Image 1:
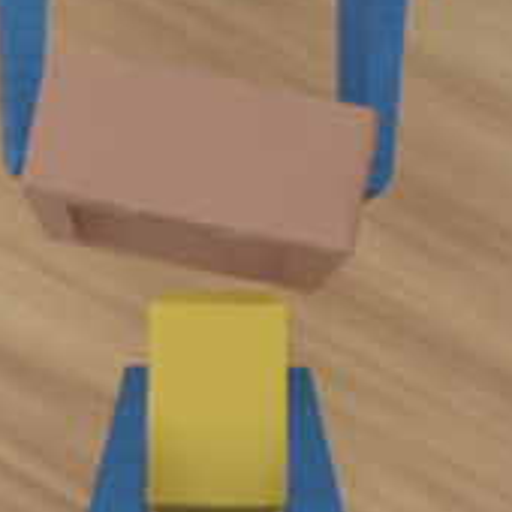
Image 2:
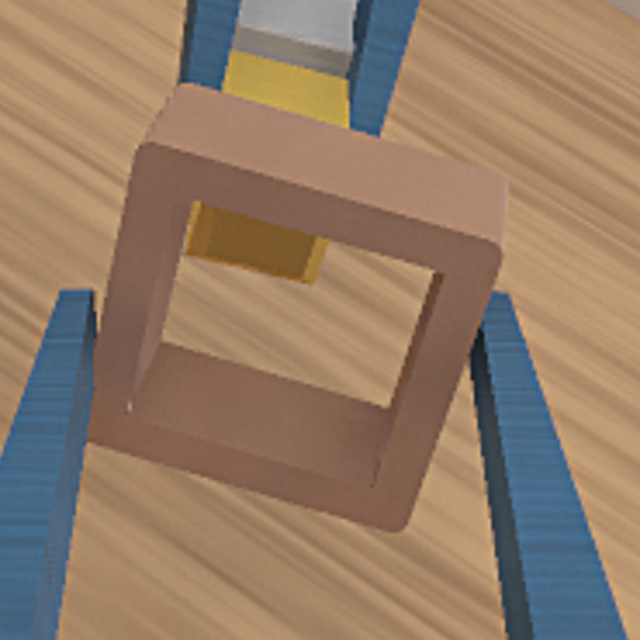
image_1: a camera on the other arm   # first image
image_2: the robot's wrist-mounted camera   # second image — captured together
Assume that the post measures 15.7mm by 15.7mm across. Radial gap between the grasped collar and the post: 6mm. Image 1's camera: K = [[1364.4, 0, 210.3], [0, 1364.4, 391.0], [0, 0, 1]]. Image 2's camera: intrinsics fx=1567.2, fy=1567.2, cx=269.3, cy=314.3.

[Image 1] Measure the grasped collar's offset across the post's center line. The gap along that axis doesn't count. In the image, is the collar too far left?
Yes
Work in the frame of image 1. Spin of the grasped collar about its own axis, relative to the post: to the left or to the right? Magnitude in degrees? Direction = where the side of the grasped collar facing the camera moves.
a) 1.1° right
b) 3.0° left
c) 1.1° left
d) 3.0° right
d
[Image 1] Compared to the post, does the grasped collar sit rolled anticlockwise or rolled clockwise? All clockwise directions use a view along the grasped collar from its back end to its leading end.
anticlockwise
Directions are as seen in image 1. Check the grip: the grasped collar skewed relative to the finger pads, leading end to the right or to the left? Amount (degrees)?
left, 9.2°
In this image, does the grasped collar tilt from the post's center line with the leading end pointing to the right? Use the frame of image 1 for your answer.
no
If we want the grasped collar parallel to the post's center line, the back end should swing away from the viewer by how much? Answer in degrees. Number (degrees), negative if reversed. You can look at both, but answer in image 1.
4.6
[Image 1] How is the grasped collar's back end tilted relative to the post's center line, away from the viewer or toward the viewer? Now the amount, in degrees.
toward, 4.6°
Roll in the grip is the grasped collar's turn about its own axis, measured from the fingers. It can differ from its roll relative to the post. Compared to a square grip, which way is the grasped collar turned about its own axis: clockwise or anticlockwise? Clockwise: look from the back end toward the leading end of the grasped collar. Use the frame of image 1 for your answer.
clockwise
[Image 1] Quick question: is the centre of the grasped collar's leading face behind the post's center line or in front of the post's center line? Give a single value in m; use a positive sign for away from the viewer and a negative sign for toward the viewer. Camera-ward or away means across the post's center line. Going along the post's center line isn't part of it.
0.001
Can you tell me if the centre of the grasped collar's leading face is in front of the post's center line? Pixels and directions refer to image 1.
no
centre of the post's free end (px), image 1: (218, 300)
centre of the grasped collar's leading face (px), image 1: (183, 246)
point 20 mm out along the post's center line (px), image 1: (219, 140)
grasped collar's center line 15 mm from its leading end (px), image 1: (207, 127)
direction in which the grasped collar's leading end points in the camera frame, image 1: [-0.20, 0.98, -0.05]
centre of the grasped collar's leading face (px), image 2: (302, 274)
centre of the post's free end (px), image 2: (267, 227)
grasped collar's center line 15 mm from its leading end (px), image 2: (280, 342)
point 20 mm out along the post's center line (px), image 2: (265, 333)
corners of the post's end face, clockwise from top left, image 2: (231, 173), (331, 197), (302, 278), (205, 255)
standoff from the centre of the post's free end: 0.007 m
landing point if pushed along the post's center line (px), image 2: (302, 240)
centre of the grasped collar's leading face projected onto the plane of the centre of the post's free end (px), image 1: (182, 300)
